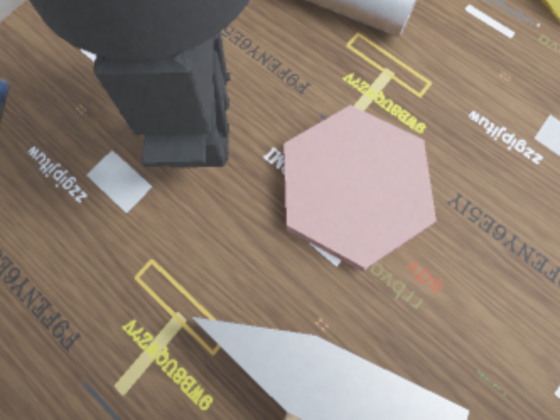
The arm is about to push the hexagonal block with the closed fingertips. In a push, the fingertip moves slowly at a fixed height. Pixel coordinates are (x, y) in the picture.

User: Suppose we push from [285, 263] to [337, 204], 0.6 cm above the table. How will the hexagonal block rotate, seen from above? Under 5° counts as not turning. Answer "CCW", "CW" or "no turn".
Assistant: no turn
